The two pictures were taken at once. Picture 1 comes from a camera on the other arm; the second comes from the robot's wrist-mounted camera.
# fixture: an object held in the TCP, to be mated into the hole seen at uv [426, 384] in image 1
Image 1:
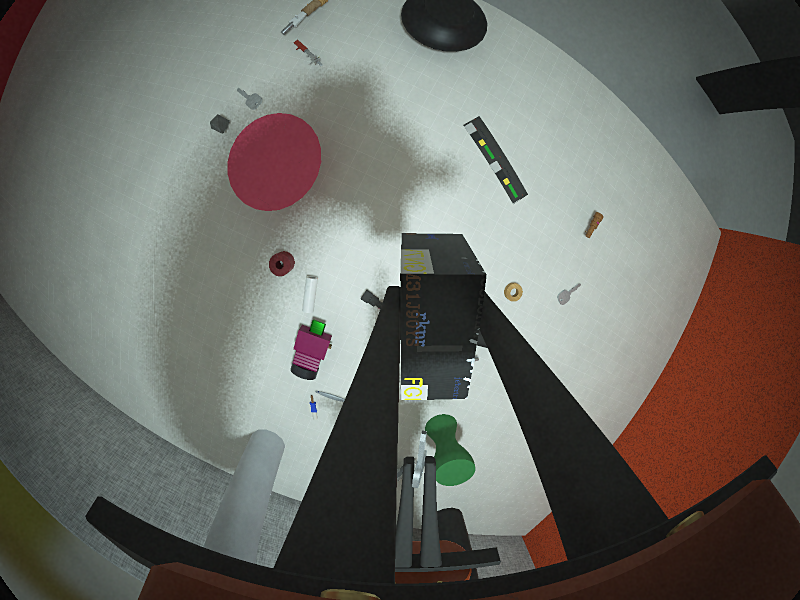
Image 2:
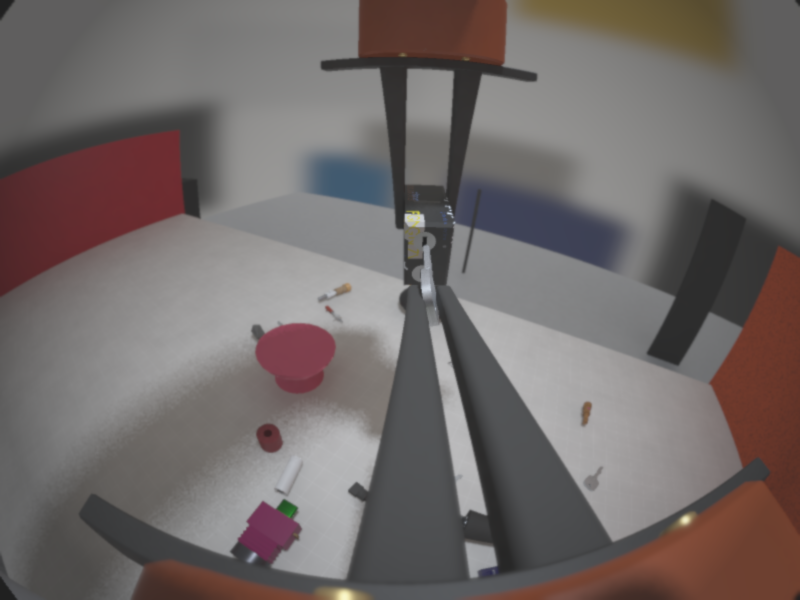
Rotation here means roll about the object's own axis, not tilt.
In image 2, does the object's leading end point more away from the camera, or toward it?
away
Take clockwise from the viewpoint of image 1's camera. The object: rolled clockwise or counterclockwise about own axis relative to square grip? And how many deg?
15° clockwise
